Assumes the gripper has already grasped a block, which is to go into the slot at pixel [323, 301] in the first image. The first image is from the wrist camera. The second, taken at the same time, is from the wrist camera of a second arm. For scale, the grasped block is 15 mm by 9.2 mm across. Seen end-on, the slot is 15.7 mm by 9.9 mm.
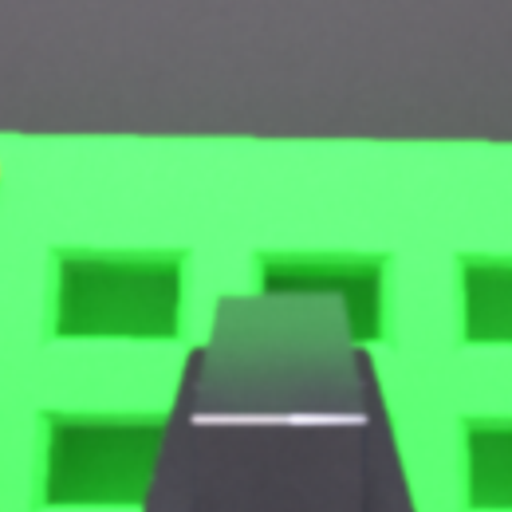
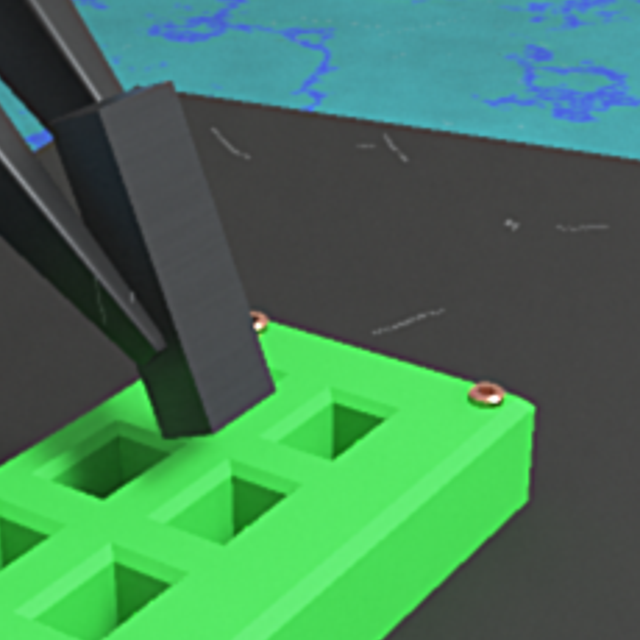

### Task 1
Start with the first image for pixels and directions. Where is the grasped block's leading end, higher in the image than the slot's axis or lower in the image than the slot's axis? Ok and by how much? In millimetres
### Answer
Lower, 4.6 mm
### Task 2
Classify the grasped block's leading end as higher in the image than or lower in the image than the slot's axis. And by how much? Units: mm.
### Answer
Lower, 4.6 mm
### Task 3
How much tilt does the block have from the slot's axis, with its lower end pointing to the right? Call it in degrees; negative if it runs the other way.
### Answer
1
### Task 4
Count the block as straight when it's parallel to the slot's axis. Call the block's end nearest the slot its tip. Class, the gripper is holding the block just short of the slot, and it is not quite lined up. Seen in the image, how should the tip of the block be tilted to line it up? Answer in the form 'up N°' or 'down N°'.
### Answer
down 21°
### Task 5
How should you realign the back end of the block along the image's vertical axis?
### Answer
Tilt it up
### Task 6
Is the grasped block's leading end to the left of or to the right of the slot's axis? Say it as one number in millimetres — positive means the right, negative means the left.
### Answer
-5.7
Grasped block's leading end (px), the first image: (279, 330)
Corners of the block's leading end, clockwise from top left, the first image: (216, 292), (342, 292), (341, 368), (216, 368)
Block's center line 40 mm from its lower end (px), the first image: (279, 453)
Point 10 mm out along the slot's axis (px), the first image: (326, 291)
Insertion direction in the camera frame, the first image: [-0.03, 0.29, 0.96]
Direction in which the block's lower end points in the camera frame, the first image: [-0.02, -0.08, 1.00]
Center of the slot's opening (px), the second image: (226, 500)
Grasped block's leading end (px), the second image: (221, 416)
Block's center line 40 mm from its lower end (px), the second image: (121, 132)
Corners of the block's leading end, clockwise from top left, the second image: (163, 440), (227, 397), (277, 392), (214, 436)
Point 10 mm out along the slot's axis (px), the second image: (224, 437)
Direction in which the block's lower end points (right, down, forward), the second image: [0.28, 0.89, 0.35]
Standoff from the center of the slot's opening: 9.2 mm
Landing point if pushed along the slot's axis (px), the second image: (223, 473)
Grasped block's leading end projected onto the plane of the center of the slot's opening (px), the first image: (278, 337)
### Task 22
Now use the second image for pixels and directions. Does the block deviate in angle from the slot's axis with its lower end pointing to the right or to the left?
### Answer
Right
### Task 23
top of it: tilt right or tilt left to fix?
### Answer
right
